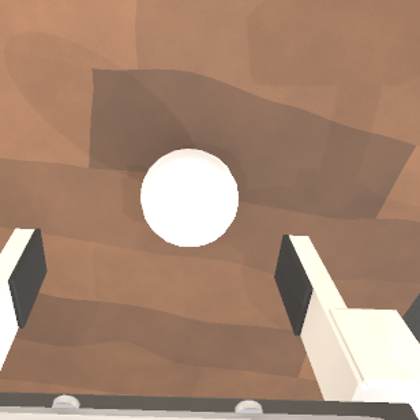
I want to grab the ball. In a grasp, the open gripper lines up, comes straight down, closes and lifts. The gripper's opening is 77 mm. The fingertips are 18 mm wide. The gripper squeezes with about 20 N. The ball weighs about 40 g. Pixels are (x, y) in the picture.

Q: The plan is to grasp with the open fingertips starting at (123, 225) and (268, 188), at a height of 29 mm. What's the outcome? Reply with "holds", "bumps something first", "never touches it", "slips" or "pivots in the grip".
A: holds
